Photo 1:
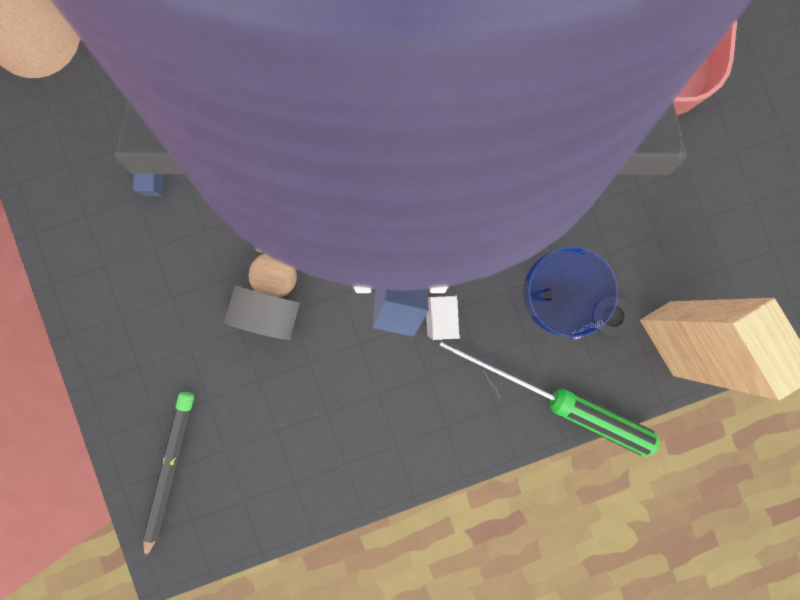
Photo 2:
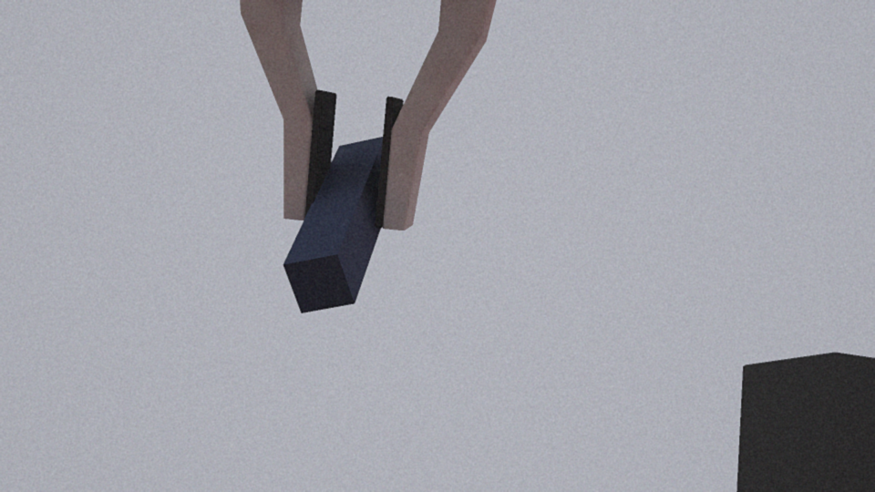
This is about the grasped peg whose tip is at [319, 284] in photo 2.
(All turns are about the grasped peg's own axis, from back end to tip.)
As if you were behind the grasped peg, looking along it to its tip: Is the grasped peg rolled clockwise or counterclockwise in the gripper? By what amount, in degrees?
18 deg clockwise
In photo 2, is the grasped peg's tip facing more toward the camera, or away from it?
Toward
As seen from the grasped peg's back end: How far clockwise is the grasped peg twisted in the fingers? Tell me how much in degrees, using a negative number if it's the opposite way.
18
